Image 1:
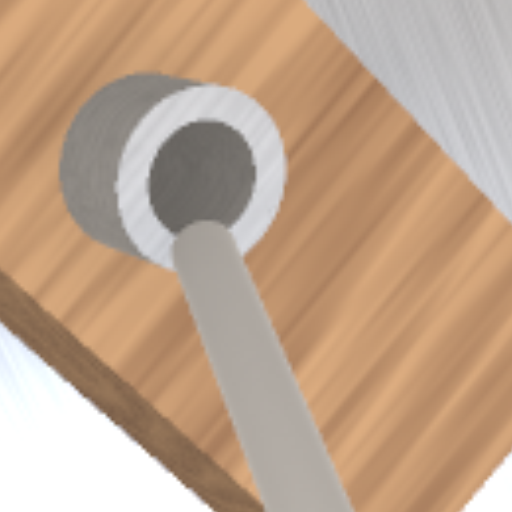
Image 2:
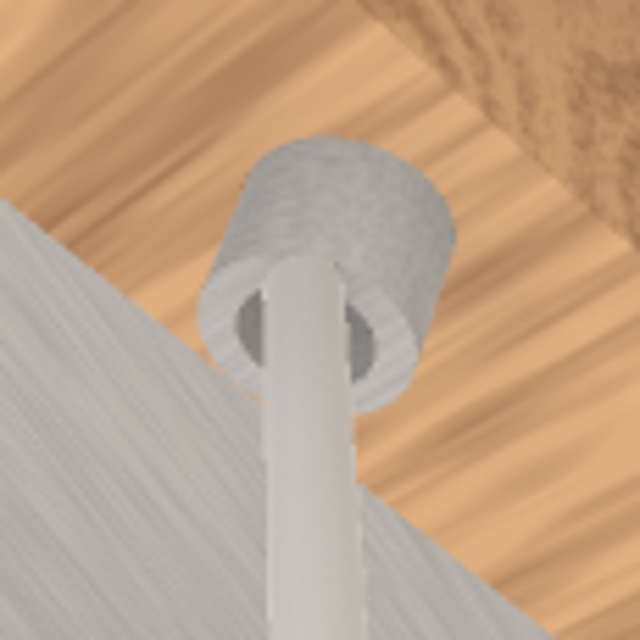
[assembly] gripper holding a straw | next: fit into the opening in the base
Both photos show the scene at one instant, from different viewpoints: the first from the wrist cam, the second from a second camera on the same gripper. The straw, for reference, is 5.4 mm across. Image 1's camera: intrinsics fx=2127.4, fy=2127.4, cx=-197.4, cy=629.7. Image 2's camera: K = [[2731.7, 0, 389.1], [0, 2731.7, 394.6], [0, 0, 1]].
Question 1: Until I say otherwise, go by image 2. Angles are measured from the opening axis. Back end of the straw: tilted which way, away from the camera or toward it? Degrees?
Toward the camera, 19°

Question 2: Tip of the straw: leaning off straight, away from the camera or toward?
Away

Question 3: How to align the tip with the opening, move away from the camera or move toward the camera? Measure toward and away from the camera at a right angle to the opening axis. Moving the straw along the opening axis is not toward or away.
away

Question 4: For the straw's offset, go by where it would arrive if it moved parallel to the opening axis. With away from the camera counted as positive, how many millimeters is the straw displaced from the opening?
-5.5 mm

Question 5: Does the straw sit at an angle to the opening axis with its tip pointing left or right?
left

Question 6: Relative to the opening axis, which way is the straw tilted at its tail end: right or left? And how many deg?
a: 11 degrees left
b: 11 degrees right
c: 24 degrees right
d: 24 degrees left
b

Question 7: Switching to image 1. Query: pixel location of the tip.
[203, 250]

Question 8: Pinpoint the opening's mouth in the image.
[202, 180]

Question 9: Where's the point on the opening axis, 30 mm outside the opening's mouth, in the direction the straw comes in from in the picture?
[396, 234]

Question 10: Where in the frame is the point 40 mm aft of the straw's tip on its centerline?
[302, 496]

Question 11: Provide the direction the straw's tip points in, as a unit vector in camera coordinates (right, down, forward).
[-0.02, -0.57, 0.82]

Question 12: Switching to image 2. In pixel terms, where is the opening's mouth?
[306, 337]

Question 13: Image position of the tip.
[303, 290]

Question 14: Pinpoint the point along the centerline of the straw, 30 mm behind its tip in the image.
[314, 552]

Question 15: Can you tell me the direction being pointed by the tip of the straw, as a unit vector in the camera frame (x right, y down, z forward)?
[-0.05, -0.53, 0.85]

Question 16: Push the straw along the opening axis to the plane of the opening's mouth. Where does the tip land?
[307, 278]

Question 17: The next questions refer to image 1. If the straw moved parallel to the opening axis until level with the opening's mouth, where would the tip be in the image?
[196, 248]
